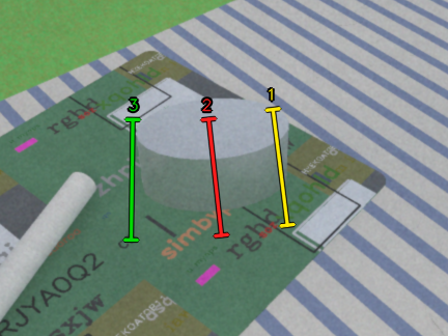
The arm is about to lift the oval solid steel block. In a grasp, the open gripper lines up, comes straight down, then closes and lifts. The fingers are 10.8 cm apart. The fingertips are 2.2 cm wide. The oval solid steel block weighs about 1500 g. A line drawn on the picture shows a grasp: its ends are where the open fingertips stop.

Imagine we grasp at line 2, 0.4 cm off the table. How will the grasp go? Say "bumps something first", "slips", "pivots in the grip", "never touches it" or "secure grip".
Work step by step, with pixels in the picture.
Open fingertips: [208, 119] and [221, 235]
Way in: clear.
The fingers overlap it by 4.1 cm from their tips.
Width at the pads: 5.6 cm
Once gripped, the pads press on it head-on.
Weight: about 1500 g
Center of mass: [214, 153], 0.1 cm horizontally from the middle of where it's gripped
The pads can hold that.
Answer: secure grip
